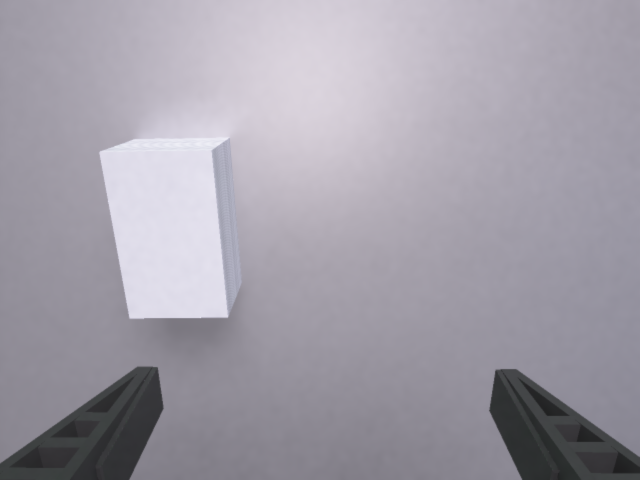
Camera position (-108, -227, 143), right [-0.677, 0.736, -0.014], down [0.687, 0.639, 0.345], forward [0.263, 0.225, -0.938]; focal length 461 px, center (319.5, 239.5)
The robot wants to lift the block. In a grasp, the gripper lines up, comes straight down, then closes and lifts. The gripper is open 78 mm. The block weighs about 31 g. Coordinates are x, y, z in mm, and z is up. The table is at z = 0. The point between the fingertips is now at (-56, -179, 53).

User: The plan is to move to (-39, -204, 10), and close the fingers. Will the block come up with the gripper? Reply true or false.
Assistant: true

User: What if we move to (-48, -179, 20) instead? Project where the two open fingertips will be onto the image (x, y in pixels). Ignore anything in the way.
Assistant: (182, 333) and (436, 334)
